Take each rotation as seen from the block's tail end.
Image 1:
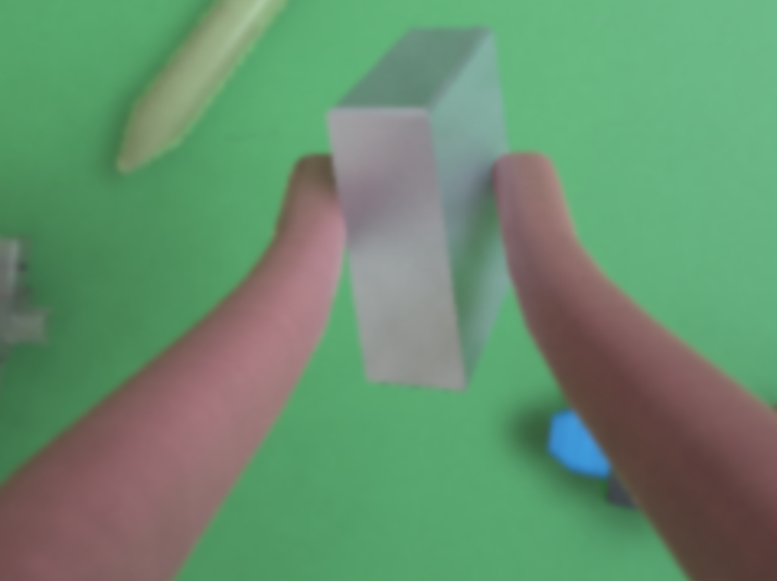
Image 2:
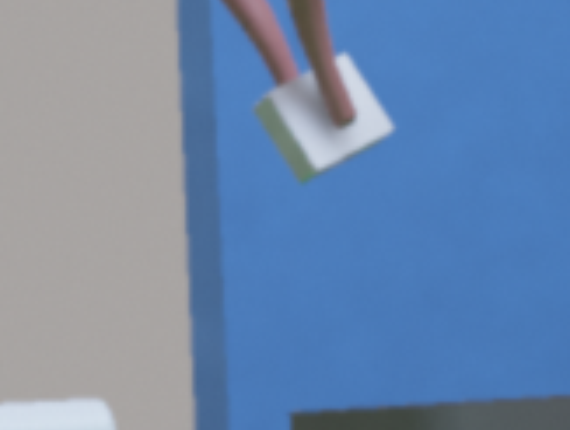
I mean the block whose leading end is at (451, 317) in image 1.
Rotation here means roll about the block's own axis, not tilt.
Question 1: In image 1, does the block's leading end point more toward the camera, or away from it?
Away

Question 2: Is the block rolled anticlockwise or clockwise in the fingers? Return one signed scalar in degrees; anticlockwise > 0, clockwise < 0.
-18

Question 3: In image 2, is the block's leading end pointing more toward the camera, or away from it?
Toward
